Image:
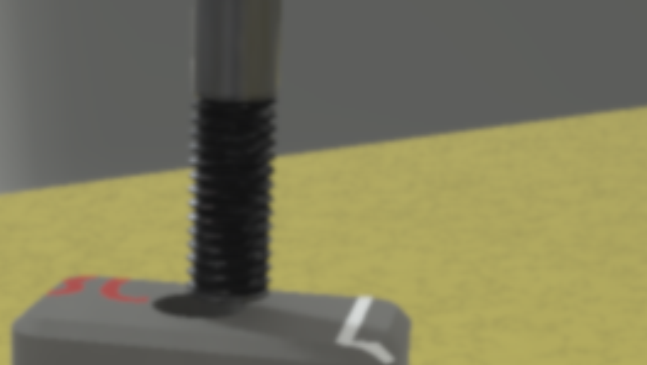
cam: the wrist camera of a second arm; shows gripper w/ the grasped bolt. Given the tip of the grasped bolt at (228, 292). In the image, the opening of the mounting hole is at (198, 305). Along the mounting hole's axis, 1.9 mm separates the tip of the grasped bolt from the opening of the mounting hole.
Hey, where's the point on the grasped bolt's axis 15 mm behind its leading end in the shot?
(233, 131)

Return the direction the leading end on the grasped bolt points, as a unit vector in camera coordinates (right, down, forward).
[-0.02, 0.96, 0.28]

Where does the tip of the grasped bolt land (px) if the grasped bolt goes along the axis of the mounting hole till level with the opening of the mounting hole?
(227, 312)

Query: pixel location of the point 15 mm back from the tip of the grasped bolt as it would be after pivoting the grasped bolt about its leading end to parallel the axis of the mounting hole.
(232, 131)

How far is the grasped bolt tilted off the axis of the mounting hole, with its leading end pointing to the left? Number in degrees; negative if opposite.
0

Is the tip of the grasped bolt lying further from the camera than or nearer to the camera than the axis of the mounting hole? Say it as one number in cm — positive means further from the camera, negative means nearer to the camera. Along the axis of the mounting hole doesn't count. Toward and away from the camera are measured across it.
-0.21

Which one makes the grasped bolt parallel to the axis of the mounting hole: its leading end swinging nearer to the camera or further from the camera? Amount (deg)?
0°
